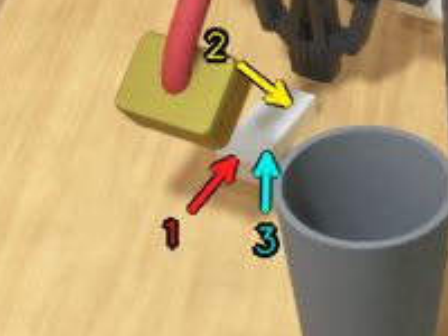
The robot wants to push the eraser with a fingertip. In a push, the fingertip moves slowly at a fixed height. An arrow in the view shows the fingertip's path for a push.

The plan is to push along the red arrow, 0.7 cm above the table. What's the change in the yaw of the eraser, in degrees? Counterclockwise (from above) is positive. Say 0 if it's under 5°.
0
